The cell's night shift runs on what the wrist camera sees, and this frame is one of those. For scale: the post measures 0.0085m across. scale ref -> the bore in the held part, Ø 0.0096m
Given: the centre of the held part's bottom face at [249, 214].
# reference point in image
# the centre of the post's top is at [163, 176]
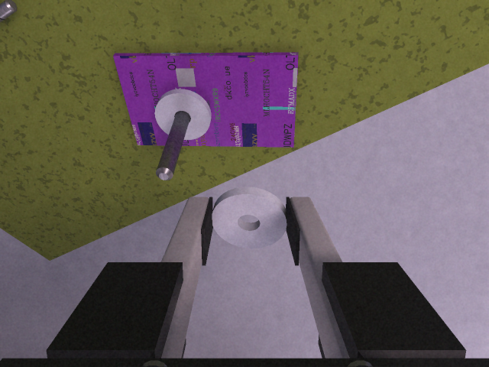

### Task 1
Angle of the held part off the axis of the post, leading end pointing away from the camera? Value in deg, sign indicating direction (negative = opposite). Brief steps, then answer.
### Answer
Leading end at [249, 214]
10 mm back along its center line: [247, 231]
If it were straight, that would be at [248, 232]
The difference has a component of 0.9 px closer to the camera
At about 1.58 px/mm, that's 0.9 / 1.58 = 0.6 mm
Its tail end leans asin(0.6 / 10) = 3° that way, so its leading end points farther from the camera
=> 3

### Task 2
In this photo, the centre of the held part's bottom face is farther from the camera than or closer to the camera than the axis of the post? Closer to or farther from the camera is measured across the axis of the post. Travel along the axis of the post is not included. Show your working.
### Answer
Leading end at [249, 214], post at [163, 176]
Gap along the axis ≈ 24.7 mm
Pushed straight on, it lands at [253, 176]
Its miss has a component of 18.4 px closer to the camera
Scale that way ≈ 1.5 px/mm
Offset = 18.4 / 1.5 = 12.3 mm
=> closer
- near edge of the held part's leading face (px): [258, 187]
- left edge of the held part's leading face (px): [213, 206]
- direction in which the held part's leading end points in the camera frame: [0.10, -0.63, 0.77]
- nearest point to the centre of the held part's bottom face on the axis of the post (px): [151, 213]
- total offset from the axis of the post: 44.1 mm
